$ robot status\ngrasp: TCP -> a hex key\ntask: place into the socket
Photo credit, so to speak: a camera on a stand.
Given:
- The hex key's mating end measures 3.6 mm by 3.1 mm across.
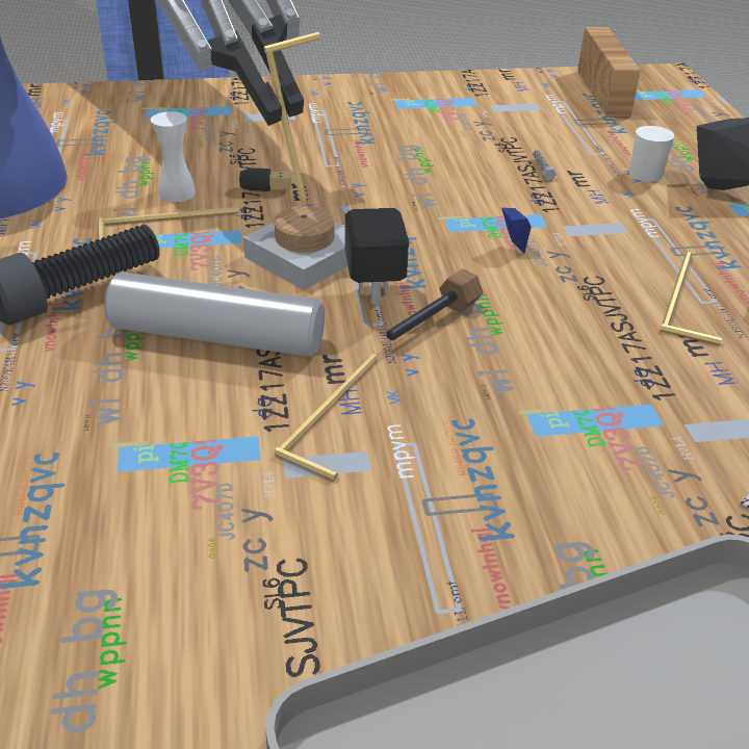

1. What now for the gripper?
Tilt the hex key's back end 11 degrees to the right and 11 degrees toward the viewer, pivoting on its lower end. Turn it 22 degrees anticlockwise, as seen from its back end. Then slide it straight in.
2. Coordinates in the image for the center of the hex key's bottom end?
[303, 200]
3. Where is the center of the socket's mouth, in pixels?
[303, 216]
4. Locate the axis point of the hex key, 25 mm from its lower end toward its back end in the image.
[292, 153]
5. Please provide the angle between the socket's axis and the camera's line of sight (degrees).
61
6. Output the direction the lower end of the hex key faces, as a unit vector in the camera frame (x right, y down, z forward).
[0.18, 0.87, 0.46]
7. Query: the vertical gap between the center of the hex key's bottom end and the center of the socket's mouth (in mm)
9
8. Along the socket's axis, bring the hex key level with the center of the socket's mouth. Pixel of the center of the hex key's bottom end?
[303, 216]
